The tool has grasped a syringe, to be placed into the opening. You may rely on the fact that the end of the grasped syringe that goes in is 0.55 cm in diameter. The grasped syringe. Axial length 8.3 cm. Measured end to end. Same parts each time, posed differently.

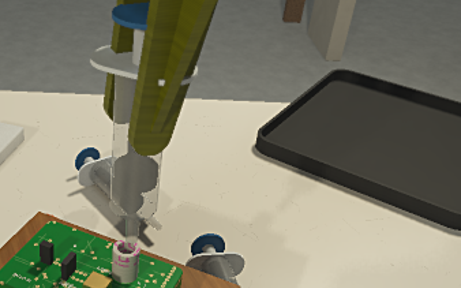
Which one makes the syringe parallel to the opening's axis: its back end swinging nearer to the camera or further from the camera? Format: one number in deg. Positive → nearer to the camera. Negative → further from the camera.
0

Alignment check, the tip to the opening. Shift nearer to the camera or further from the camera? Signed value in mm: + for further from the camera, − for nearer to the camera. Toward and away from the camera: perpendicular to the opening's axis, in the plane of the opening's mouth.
4.2

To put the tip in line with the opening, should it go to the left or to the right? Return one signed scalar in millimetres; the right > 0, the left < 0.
-1.6

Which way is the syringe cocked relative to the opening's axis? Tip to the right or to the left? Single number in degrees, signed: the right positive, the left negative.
0

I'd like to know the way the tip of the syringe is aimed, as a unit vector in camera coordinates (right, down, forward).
[-0.03, 0.84, 0.54]

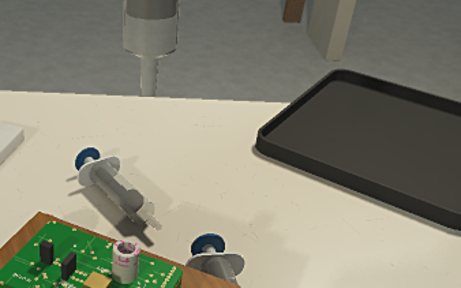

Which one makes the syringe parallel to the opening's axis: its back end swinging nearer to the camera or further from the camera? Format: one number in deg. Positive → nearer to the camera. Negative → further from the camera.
4

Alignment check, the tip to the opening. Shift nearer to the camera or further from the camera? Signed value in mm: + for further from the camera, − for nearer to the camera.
-1.5

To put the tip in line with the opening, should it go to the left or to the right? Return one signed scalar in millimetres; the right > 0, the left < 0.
-3.9

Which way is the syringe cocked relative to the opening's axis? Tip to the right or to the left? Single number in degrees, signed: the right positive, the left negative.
2

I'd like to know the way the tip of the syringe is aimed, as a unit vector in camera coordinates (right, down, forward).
[0.00, 0.88, 0.48]

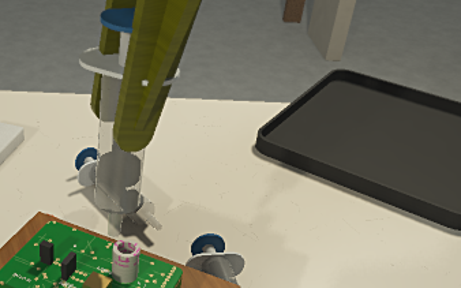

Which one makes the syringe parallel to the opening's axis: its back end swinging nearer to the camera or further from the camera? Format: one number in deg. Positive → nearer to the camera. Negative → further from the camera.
1

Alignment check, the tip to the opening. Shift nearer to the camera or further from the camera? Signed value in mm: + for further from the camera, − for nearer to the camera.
-5.0

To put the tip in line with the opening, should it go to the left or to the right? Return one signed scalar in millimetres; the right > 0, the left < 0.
4.8

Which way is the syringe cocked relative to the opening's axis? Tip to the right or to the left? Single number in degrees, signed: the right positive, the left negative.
-2

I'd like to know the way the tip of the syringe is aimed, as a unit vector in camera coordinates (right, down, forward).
[-0.06, 0.85, 0.53]

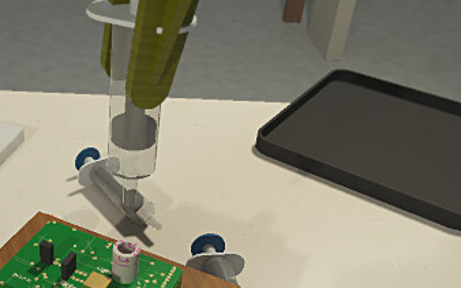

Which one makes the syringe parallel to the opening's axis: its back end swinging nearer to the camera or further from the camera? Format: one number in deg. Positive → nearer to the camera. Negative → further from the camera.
0

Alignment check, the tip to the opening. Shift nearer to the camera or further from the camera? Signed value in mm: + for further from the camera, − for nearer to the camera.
0.0

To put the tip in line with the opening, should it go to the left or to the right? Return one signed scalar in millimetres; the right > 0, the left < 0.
0.0

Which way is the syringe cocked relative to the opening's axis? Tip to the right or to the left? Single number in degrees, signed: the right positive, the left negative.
0

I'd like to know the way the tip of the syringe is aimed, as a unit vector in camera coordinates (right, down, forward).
[-0.03, 0.84, 0.54]

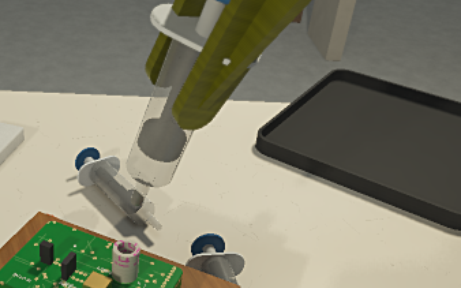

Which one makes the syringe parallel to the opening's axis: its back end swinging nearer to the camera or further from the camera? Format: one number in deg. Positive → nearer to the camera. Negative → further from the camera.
-7

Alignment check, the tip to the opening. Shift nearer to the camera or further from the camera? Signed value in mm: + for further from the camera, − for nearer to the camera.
0.1

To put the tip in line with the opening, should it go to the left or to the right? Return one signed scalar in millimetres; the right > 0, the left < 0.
-2.4

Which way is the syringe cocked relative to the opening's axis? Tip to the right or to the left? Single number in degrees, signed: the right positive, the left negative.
-14

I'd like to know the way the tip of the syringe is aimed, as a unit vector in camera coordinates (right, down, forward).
[-0.25, 0.73, 0.63]

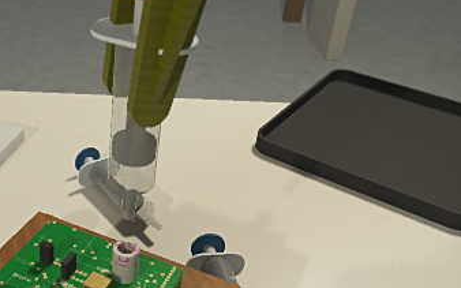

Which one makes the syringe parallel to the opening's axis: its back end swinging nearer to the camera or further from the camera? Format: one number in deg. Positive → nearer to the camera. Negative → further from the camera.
0

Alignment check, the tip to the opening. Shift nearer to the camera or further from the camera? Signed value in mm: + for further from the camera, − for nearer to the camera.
0.2

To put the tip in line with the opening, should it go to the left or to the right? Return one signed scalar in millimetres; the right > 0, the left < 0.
0.1

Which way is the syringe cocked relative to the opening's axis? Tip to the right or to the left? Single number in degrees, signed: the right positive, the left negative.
-1

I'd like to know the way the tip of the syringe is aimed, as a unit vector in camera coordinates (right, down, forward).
[-0.05, 0.84, 0.54]

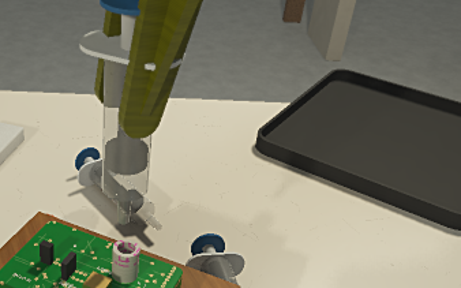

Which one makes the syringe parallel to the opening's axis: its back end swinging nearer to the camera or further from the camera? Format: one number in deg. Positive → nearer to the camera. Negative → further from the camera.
-2

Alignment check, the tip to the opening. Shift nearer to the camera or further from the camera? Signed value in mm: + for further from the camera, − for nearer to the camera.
-3.6

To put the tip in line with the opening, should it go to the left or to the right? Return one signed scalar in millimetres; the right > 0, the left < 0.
1.7

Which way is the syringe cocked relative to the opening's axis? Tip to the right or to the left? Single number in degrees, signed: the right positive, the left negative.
0

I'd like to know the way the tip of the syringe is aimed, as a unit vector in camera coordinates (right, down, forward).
[-0.02, 0.83, 0.56]

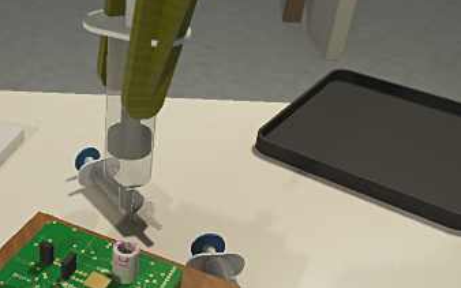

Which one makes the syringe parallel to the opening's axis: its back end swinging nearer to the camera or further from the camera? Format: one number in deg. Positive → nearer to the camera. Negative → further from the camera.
0

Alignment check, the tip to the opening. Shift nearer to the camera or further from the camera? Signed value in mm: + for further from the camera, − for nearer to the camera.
-0.3

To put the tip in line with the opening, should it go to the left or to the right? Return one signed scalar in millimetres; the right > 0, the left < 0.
1.2

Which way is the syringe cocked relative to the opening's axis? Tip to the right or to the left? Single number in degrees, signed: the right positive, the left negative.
0

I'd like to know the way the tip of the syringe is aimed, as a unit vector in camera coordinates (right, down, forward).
[-0.03, 0.84, 0.54]
